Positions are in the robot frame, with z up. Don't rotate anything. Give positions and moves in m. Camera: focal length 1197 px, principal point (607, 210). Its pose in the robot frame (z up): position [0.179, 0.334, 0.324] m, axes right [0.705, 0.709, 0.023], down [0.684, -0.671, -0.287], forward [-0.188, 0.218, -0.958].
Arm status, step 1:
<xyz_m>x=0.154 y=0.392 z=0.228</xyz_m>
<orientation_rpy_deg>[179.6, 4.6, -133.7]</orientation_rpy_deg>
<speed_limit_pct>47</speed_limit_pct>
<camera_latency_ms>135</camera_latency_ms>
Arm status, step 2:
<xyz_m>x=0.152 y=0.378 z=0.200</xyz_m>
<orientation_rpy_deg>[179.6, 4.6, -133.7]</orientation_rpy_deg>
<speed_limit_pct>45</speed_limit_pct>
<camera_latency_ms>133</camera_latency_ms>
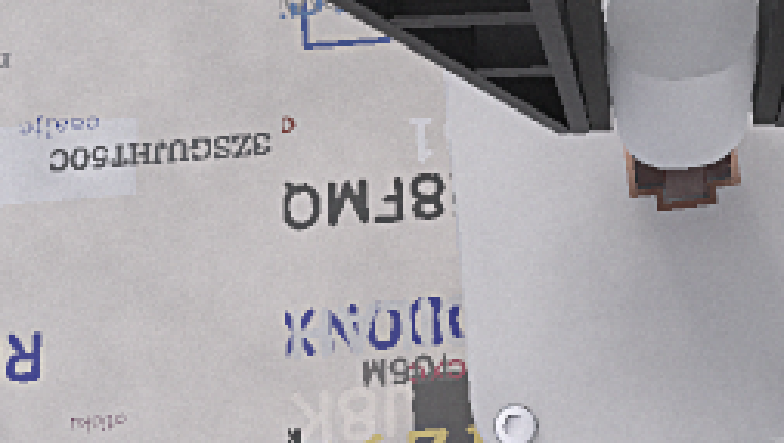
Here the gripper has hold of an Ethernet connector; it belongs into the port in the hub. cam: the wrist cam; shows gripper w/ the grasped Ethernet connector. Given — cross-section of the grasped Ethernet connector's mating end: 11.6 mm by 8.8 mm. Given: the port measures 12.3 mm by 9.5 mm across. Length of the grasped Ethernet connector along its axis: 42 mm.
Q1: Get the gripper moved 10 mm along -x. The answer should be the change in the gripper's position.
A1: x=-0.010 y=0.000 z=0.000

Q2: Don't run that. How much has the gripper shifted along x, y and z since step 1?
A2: x=-0.002 y=-0.014 z=-0.028

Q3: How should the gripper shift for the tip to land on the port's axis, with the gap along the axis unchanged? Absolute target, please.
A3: x=0.152 y=0.378 z=0.200
